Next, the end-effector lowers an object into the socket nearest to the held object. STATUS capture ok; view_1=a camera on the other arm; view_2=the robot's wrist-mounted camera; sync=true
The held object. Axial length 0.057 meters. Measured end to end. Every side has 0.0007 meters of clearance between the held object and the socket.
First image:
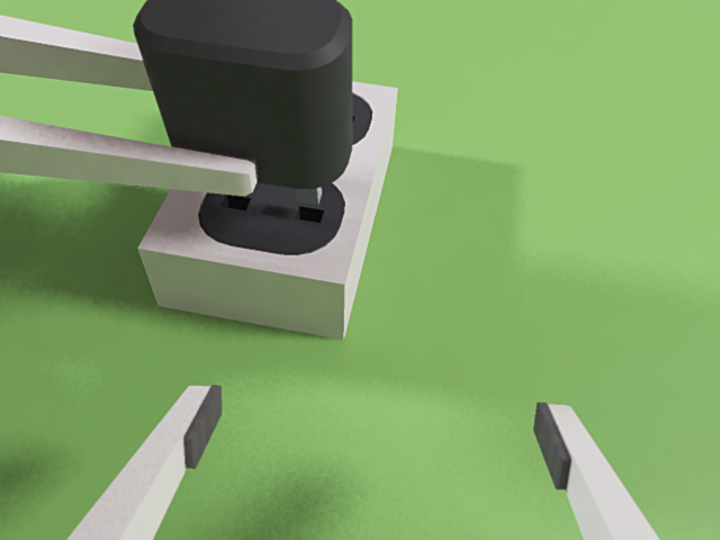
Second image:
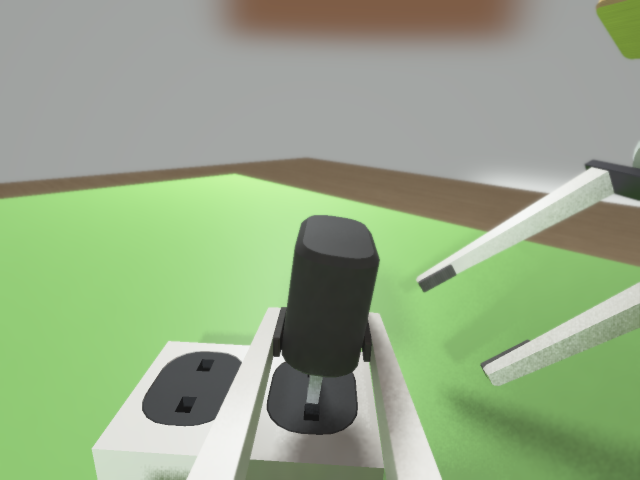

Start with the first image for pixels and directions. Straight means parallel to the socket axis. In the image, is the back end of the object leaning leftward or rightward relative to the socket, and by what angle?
Leftward, 2°
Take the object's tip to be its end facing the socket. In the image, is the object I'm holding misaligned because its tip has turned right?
Yes
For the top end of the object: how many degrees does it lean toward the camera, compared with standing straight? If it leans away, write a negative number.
+6°
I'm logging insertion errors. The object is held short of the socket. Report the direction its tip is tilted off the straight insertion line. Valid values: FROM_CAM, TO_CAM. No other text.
FROM_CAM
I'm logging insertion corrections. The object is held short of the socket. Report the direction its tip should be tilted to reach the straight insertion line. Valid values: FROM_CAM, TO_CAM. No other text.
TO_CAM
